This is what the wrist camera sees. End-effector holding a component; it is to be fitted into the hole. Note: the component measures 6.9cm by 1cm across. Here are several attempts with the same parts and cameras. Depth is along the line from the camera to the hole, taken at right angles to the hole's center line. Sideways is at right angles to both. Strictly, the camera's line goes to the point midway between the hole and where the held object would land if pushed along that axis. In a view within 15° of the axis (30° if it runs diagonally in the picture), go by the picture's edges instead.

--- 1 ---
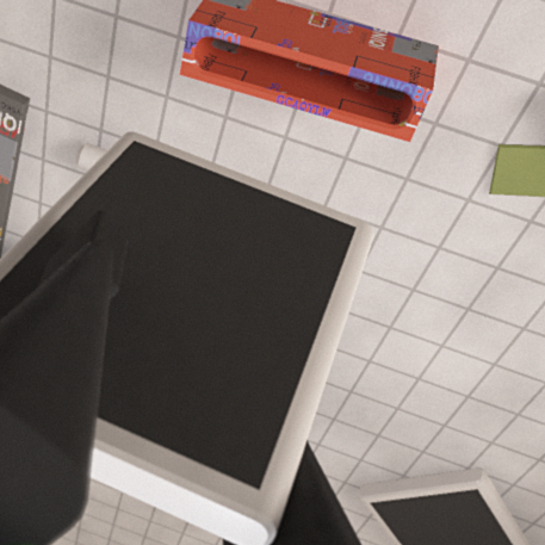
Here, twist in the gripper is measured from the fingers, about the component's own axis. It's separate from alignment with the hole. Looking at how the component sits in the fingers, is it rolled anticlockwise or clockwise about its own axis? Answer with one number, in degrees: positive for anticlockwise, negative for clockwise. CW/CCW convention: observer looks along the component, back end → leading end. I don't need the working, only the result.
32
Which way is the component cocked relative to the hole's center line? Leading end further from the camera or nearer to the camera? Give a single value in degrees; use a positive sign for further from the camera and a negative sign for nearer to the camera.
3
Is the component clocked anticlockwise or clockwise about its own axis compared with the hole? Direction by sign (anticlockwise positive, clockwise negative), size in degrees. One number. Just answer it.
-2

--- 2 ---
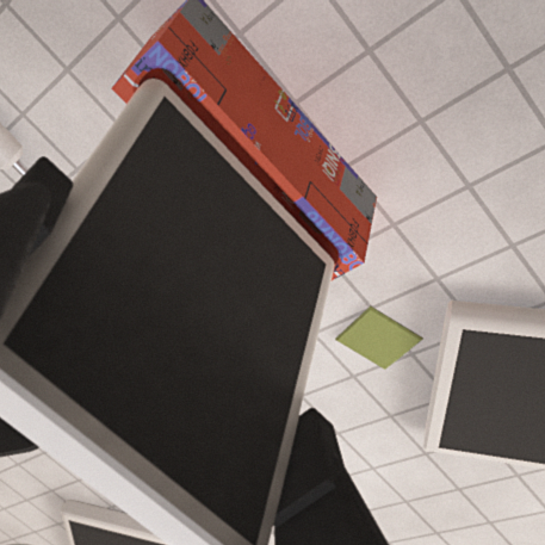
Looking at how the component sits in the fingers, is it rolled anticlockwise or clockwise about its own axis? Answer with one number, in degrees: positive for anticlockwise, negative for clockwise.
0
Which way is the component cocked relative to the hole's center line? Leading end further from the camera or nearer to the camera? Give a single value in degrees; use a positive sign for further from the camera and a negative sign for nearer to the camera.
0
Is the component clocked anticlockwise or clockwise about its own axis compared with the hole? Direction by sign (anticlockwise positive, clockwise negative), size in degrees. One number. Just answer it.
0

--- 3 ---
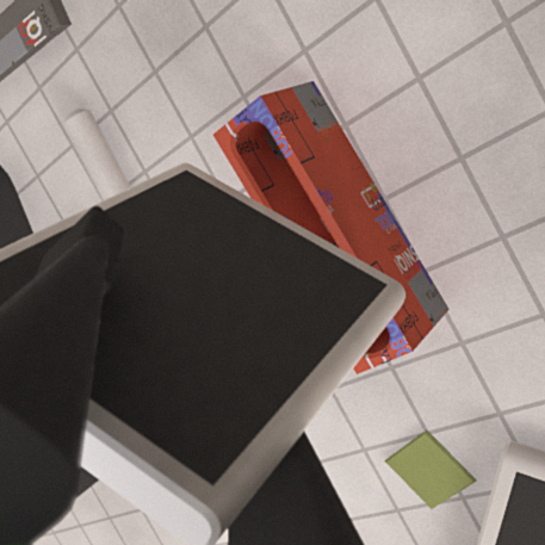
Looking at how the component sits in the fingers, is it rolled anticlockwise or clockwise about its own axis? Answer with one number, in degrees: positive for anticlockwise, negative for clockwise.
31
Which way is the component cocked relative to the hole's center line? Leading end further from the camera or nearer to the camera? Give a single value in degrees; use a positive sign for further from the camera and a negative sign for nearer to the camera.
1
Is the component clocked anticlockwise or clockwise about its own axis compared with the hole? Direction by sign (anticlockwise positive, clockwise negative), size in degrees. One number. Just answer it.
31

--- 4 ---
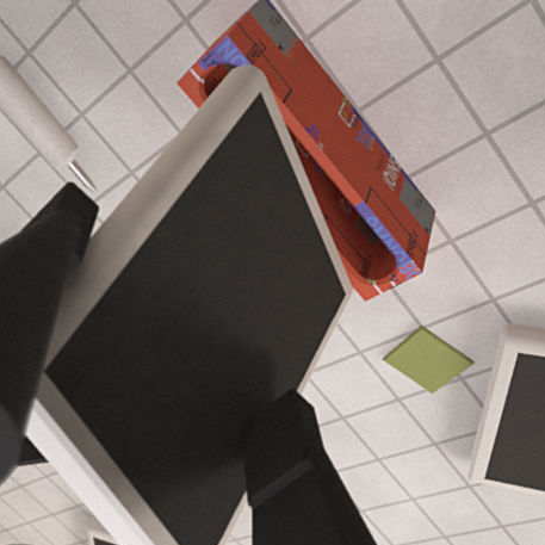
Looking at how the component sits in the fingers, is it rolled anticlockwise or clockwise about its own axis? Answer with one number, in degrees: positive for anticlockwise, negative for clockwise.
-20
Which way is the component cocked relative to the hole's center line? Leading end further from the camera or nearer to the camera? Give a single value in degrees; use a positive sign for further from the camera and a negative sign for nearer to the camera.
-11
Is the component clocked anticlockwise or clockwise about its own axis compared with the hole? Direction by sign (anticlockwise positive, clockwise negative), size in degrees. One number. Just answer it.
-21
